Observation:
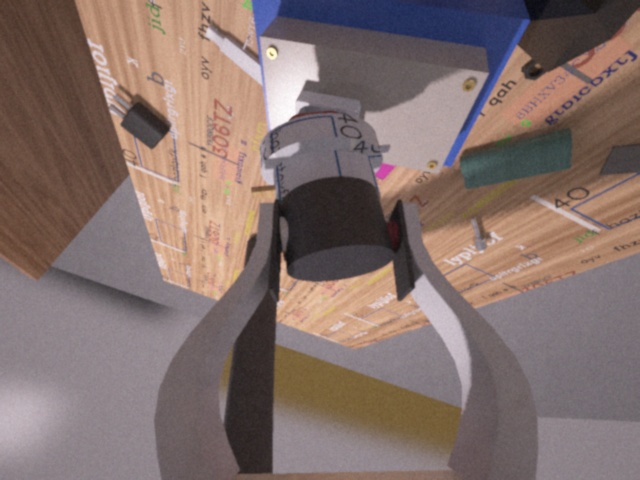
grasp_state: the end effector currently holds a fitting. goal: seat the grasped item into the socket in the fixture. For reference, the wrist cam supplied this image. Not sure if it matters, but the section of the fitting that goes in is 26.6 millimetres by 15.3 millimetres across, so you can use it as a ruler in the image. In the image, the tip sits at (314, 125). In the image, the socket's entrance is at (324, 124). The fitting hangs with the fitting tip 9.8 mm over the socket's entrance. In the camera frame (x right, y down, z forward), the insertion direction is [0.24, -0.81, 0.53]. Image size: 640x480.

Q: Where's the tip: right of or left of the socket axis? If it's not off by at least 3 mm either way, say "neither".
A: Left

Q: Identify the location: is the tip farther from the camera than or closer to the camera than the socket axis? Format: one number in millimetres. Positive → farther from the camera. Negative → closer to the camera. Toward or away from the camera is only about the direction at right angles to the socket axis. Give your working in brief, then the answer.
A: Tip at (314, 125), socket at (324, 124)
Gap along the axis ≈ 9.8 mm
Pushed straight in, it lands at (320, 113)
Its miss has a component of 7.9 px closer to the camera
Scale that way ≈ 1.78 px/mm
Offset = 7.9 / 1.78 = 4.4 mm
=> -4.4

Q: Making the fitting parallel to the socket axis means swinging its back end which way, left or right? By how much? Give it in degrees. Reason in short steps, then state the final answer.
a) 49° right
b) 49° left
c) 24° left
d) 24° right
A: Tip at (314, 125)
50 mm back along its center line: (331, 216)
If it were straight, that would be at (281, 203)
The difference has a component of 52.3 px right
At about 2.6 px/mm, that's 52.3 / 2.6 = 20.1 mm
Its back end leans asin(20.1 / 50) = 24° that way, so its tip points left
=> c

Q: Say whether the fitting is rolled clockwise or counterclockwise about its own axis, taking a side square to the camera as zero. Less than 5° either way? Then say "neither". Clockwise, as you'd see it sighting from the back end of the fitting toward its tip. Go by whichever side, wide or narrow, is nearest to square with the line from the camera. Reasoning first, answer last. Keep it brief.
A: Across its tip, its midline runs from (287, 127) to (341, 122)
Square to the camera, that would run from (288, 130) to (341, 119)
So it's rolled about 9° clockwise
=> Clockwise

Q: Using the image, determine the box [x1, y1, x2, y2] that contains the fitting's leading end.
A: [287, 110, 341, 138]

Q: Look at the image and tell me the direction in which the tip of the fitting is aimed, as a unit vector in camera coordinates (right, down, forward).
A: [-0.14, -0.90, 0.42]

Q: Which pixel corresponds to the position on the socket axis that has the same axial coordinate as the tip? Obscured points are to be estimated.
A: (320, 136)

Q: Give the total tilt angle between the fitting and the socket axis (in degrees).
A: 24°
